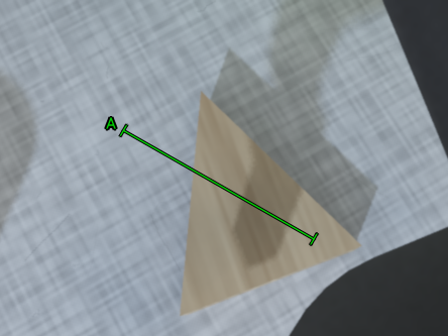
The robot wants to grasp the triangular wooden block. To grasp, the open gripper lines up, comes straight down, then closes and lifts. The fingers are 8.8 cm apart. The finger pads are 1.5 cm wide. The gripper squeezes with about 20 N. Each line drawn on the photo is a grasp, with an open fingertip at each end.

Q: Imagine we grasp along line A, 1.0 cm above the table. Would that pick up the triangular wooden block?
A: No.
